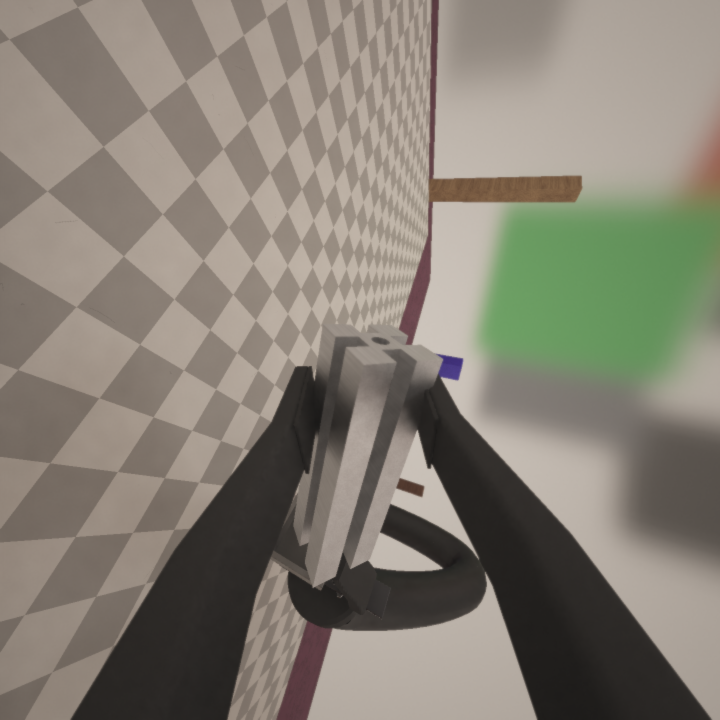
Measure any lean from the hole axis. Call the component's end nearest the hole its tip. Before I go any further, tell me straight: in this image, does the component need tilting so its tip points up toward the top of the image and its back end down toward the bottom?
Yes
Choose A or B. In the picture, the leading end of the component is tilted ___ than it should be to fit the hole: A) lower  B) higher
A
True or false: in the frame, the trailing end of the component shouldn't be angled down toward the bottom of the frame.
False
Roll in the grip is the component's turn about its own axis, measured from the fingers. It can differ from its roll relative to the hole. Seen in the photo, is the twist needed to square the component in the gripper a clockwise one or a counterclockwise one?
It's a clockwise twist.
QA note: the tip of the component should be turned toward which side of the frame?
Right
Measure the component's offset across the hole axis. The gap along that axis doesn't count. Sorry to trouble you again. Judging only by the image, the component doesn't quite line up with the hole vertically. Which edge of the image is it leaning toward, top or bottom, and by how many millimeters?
Bottom, 6.3 mm
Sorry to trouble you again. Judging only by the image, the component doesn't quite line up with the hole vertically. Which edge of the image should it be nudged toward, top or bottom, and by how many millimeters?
Top, 6.3 mm
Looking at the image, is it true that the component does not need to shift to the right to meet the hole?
Yes
